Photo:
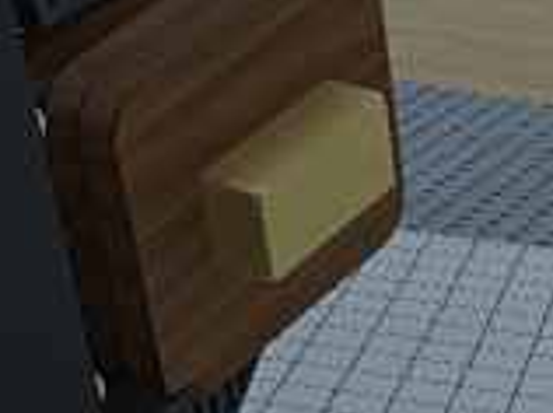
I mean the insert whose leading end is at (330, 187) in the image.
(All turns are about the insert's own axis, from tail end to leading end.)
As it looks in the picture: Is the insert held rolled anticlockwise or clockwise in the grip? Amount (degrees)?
10° anticlockwise
